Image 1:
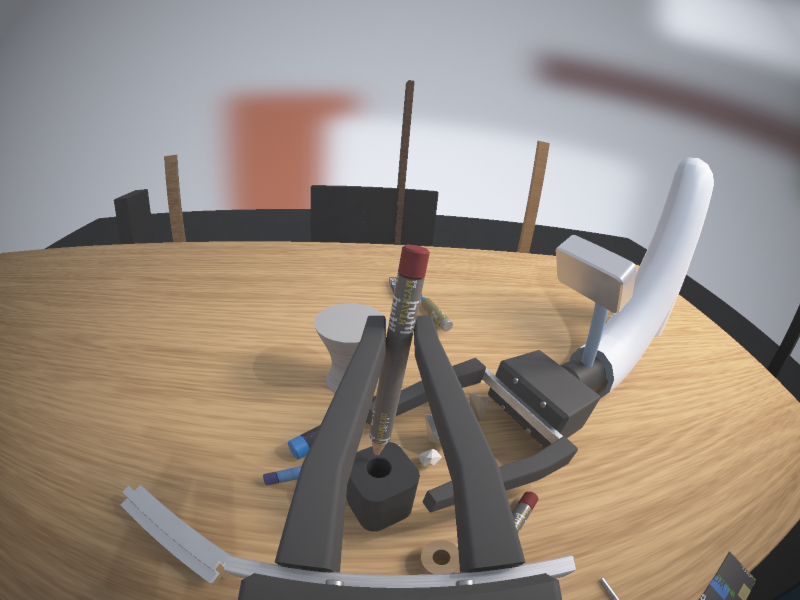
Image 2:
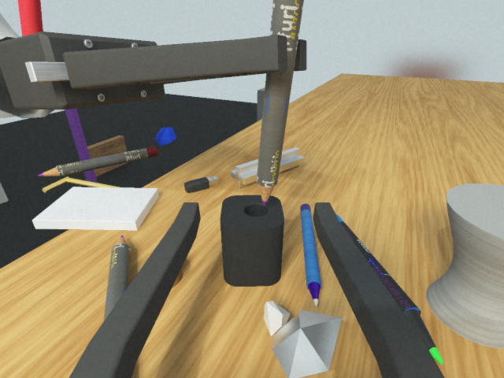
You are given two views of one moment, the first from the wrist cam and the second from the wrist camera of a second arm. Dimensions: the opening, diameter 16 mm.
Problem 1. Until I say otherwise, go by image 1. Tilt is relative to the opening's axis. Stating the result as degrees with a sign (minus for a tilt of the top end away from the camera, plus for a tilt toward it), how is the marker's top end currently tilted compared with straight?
-8°
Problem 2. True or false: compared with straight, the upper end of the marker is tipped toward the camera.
False
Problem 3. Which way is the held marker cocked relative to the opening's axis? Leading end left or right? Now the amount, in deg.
left, 5°
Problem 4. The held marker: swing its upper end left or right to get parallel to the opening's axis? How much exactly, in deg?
left, 5°
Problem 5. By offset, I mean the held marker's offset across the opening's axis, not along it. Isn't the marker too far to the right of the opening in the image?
No
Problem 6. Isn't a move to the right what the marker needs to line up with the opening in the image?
Yes
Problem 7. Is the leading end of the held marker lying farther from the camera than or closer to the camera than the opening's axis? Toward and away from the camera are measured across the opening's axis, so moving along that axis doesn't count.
farther
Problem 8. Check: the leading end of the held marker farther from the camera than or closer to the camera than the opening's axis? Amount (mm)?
farther, 5 mm
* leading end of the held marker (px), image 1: (375, 457)
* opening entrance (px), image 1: (378, 467)
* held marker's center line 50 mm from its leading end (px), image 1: (387, 399)
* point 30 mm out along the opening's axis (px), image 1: (380, 439)
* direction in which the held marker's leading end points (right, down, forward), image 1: [-0.17, 0.92, 0.35]
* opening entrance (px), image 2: (256, 209)
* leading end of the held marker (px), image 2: (264, 205)
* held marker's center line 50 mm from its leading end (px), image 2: (272, 136)
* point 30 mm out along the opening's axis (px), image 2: (256, 168)
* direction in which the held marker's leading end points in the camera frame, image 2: [-0.07, 0.80, 0.59]
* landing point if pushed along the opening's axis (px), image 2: (264, 210)
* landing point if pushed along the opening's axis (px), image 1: (375, 461)
